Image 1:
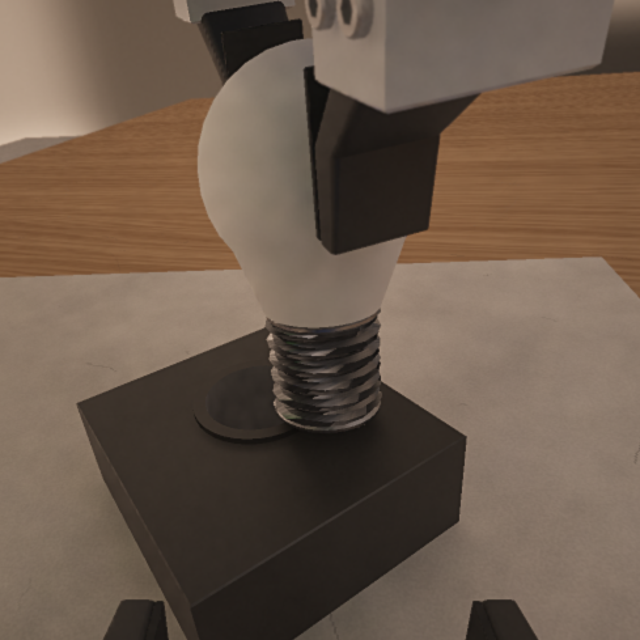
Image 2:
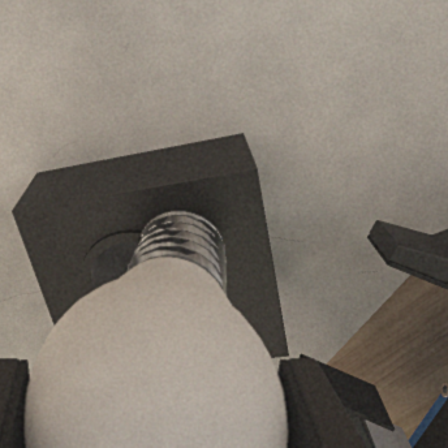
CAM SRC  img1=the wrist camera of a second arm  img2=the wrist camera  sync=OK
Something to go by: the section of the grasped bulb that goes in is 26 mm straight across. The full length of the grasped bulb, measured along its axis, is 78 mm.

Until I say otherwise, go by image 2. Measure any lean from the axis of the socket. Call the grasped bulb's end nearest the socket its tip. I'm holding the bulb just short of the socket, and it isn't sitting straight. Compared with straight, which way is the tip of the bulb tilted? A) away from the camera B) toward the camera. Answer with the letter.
A
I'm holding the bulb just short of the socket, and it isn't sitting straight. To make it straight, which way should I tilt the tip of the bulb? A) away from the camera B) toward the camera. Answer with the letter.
B
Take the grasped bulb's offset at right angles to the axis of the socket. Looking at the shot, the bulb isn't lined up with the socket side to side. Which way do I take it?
Left
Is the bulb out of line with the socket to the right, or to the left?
right
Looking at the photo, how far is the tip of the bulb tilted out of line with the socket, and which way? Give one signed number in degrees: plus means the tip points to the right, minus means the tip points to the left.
6°
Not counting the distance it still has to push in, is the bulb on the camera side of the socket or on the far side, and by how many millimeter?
On the camera side, 13.9 mm.
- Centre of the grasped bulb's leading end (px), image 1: [327, 405]
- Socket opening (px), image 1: [258, 395]
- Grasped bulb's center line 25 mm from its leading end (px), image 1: [321, 308]
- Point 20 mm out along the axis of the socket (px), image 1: [248, 327]
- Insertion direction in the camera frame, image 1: [0.10, 0.86, 0.50]
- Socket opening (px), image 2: [134, 279]
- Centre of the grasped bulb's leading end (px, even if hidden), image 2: [181, 247]
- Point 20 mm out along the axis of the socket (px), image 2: [128, 327]
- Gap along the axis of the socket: 1.5 mm
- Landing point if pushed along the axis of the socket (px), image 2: [181, 244]
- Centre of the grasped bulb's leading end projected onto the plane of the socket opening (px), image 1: [328, 411]
